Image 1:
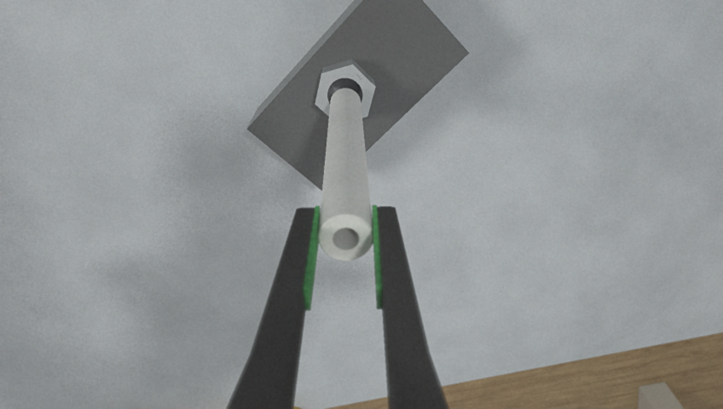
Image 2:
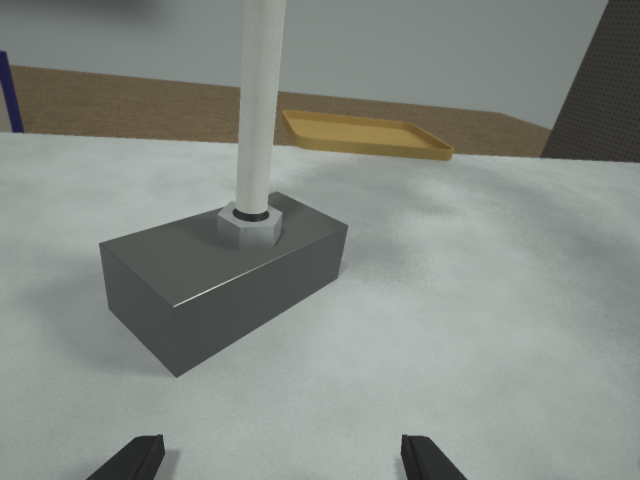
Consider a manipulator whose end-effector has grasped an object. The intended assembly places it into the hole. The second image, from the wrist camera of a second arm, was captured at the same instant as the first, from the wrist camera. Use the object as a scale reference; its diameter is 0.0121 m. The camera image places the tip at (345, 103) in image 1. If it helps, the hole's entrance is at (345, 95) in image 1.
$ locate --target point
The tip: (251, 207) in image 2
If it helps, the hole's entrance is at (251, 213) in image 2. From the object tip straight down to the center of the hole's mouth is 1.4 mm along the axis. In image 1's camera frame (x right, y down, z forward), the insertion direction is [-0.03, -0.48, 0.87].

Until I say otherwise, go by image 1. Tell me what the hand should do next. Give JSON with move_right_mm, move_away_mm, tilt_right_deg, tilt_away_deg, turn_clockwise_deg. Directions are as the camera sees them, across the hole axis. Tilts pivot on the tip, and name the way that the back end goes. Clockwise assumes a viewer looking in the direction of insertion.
{"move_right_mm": -0.2, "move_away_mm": -2.7, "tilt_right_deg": 0, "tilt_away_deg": 0, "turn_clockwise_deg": 0}
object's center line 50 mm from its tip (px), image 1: (345, 151)
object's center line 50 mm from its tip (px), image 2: (260, 66)
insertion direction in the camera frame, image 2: [-0.14, 0.87, 0.48]
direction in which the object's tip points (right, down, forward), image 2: [-0.14, 0.87, 0.48]
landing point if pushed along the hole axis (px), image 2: (251, 210)
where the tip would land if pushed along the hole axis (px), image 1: (345, 102)
